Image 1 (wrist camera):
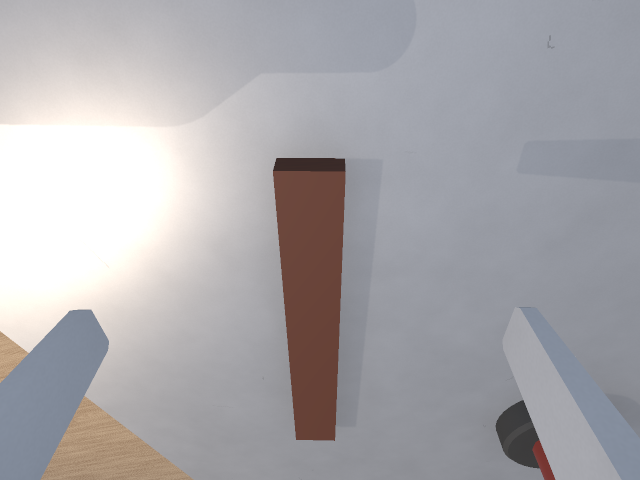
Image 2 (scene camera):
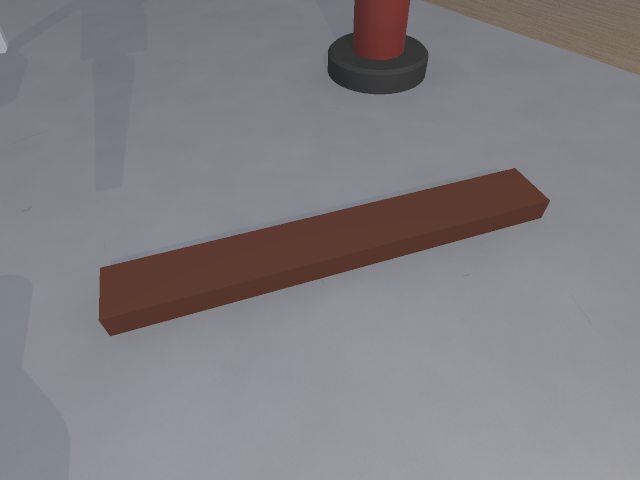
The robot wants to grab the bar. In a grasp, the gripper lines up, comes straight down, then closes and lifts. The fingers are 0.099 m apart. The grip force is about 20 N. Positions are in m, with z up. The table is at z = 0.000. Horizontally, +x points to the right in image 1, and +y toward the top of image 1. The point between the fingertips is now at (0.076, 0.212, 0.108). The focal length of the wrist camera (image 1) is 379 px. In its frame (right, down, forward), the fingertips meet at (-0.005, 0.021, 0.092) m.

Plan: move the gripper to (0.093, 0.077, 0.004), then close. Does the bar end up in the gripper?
Yes.

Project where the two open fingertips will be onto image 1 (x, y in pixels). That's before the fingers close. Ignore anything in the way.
(268, 340) and (415, 339)

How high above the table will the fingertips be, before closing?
0.004 m

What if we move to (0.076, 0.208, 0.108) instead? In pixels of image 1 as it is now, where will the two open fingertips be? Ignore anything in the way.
(105, 336) and (503, 335)

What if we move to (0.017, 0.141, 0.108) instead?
(7, 454) and (278, 457)

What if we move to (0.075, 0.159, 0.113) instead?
(147, 447) and (461, 450)
